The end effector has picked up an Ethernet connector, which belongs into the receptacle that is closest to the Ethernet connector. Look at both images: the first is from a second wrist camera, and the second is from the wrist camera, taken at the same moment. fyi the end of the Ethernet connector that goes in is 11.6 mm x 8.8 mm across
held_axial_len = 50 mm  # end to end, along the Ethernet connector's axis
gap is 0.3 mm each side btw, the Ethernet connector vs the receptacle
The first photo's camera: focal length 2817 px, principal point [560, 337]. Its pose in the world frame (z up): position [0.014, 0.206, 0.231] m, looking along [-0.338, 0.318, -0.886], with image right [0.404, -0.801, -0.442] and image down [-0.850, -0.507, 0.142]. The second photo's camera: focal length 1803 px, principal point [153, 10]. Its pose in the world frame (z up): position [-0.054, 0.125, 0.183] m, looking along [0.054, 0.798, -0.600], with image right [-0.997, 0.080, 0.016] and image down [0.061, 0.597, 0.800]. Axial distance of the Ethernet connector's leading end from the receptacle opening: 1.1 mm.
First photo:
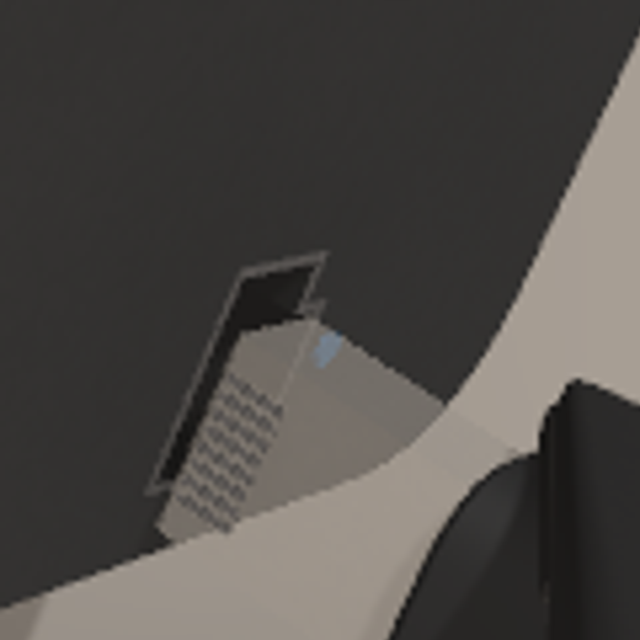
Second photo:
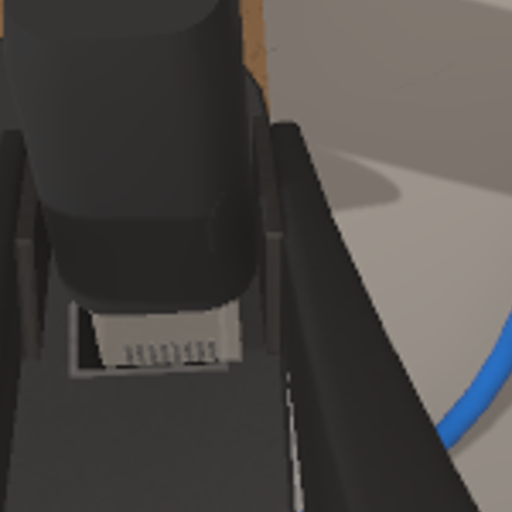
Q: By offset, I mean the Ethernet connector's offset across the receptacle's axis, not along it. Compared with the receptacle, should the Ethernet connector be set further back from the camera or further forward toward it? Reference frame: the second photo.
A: Further back

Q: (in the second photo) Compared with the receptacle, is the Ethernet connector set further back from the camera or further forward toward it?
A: Further forward
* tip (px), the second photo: [171, 328]
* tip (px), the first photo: [230, 420]
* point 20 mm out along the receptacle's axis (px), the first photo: [551, 582]
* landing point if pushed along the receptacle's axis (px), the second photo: [172, 334]
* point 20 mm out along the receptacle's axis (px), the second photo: [126, 209]
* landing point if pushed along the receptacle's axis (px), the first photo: [214, 409]
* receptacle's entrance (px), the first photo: [236, 372]
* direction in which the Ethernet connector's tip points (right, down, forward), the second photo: [0.08, 0.60, 0.80]
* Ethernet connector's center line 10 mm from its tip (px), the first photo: [384, 524]
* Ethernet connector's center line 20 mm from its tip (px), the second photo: [152, 208]
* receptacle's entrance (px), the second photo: [148, 328]

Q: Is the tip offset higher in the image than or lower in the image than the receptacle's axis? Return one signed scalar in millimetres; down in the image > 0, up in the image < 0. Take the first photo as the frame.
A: 2.2

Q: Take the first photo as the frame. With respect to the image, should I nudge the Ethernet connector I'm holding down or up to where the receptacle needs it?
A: up
